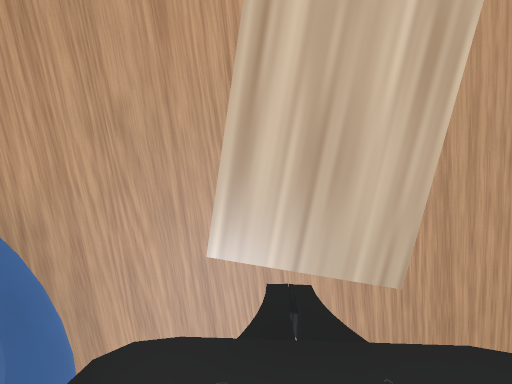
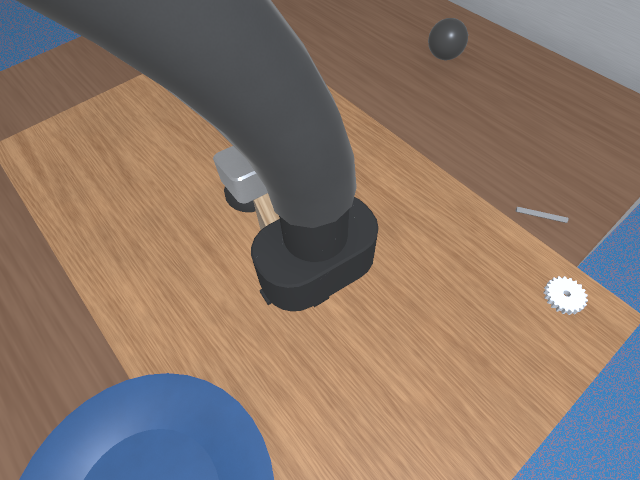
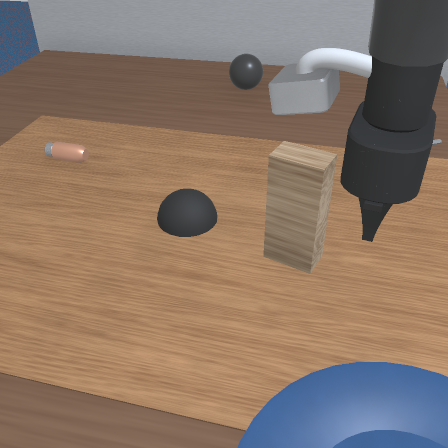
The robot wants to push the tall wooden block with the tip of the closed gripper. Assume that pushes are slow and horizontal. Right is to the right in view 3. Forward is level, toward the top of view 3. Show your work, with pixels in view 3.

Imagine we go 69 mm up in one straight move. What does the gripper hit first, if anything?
Path of the gripper's tip: (368, 236) to (383, 166)
Height above the table: 43 mm to 112 mm
Nothing is in the way.
Answer: Nothing
